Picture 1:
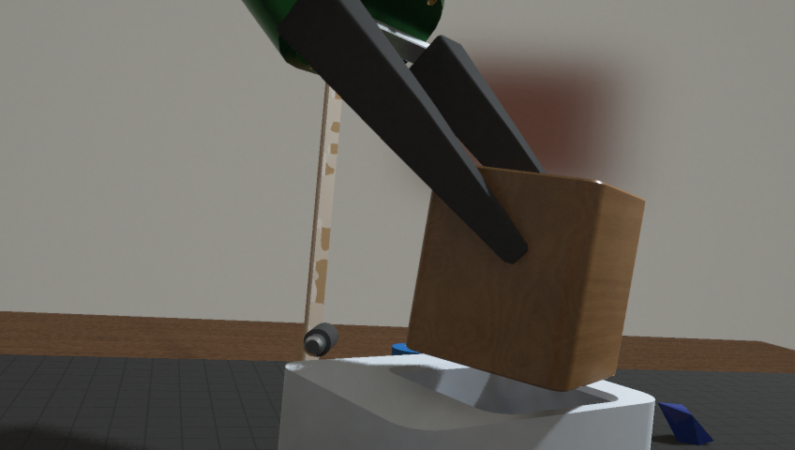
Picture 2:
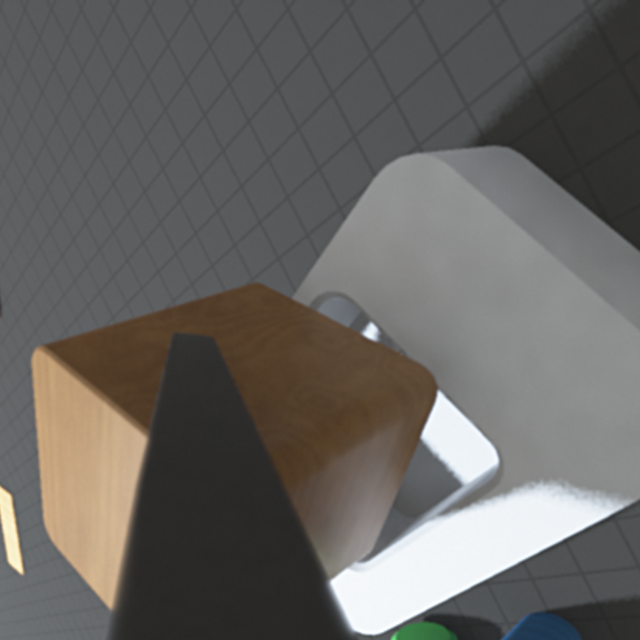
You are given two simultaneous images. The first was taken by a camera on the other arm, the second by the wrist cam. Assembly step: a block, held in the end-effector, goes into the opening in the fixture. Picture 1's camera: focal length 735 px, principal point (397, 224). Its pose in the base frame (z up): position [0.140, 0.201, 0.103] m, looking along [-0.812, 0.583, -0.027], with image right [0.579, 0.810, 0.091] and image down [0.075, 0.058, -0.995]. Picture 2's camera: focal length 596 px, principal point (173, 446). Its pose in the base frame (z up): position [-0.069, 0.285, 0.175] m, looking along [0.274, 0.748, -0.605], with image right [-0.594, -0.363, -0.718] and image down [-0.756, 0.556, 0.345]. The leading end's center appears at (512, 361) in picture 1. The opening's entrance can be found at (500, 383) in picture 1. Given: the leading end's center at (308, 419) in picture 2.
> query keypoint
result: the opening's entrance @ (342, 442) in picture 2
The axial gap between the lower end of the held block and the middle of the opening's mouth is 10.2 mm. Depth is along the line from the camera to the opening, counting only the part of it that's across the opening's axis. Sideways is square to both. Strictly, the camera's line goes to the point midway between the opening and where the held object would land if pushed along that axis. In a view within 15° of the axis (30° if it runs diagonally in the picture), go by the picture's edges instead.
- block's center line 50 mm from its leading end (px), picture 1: (536, 221)
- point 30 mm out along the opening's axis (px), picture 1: (508, 301)
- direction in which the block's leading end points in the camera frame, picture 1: [-0.17, 0.99, 0.02]
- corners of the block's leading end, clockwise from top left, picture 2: (248, 278), (444, 377), (366, 558), (219, 447)
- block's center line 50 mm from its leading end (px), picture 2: (162, 494)
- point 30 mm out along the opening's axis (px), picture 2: (276, 484)
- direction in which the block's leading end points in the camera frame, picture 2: [0.76, -0.35, 0.54]
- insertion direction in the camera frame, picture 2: [0.72, -0.34, 0.60]
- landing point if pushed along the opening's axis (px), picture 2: (329, 408)
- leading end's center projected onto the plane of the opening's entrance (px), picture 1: (509, 390)
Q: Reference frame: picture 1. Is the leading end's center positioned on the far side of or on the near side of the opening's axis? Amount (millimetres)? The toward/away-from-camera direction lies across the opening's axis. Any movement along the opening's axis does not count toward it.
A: near side, 9.8 mm
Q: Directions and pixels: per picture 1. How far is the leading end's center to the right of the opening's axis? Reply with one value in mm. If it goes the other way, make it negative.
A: 3.3
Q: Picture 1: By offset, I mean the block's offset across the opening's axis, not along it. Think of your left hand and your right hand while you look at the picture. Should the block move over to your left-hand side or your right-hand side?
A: It should move over to the left-hand side.
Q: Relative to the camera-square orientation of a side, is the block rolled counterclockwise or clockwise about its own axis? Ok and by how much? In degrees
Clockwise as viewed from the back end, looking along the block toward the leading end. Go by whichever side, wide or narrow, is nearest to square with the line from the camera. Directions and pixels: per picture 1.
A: clockwise, 22.2°
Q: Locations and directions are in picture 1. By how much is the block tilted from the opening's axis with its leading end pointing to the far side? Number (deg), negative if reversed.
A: -1.3
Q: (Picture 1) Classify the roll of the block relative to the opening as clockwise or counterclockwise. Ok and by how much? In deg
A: counterclockwise, 21.5°
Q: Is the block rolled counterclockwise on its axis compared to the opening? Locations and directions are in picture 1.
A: yes
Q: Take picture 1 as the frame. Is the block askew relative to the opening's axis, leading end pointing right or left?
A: left
